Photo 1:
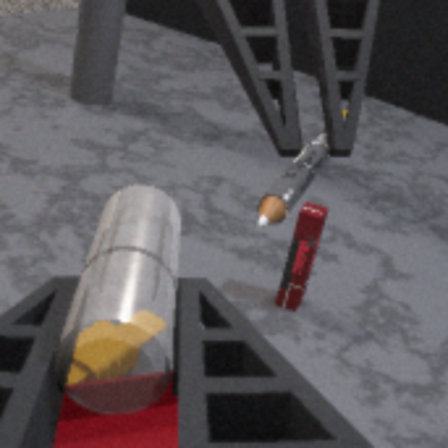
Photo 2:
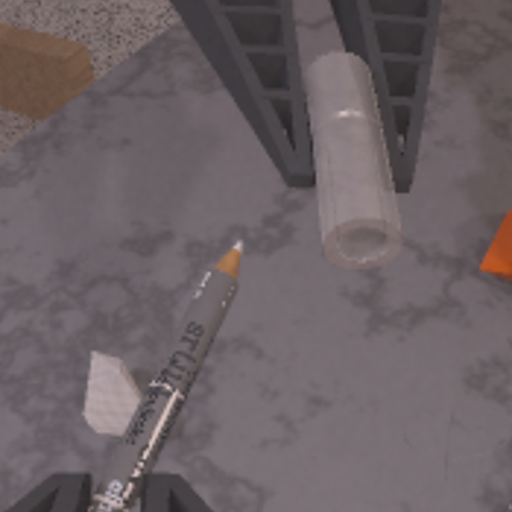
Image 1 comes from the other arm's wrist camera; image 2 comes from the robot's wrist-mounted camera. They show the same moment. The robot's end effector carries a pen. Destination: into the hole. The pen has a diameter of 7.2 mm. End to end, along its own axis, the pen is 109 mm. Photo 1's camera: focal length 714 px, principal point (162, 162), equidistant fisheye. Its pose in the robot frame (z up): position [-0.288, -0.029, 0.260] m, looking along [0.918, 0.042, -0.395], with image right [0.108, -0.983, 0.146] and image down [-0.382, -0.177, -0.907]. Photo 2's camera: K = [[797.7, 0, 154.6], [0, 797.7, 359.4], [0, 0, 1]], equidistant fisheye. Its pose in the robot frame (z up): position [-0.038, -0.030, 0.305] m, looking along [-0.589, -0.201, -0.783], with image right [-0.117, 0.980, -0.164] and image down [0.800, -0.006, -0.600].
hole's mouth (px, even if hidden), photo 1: (141, 221)
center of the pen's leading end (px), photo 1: (259, 225)
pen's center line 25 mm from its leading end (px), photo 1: (288, 190)
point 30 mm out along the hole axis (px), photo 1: (150, 175)
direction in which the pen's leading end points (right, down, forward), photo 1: [-0.40, 0.26, -0.88]
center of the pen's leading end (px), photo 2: (240, 242)
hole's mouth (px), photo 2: (363, 244)
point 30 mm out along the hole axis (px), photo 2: (377, 370)
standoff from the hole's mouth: 0.6 mm
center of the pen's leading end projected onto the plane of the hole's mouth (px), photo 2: (240, 240)
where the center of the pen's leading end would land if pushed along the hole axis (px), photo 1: (260, 226)
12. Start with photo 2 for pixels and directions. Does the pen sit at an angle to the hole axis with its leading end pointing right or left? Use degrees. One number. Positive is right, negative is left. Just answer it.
20
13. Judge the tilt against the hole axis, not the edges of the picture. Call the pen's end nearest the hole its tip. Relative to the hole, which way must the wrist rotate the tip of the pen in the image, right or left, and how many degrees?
Left, 20 degrees
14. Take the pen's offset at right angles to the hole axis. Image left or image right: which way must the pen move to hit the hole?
Image right
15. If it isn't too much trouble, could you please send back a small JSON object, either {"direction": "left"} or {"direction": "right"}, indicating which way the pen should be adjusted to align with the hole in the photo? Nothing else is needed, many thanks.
{"direction": "right"}
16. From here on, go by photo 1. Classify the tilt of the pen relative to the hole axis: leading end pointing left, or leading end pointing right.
left
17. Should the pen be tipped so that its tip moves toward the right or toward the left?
Its tip should move toward the right.
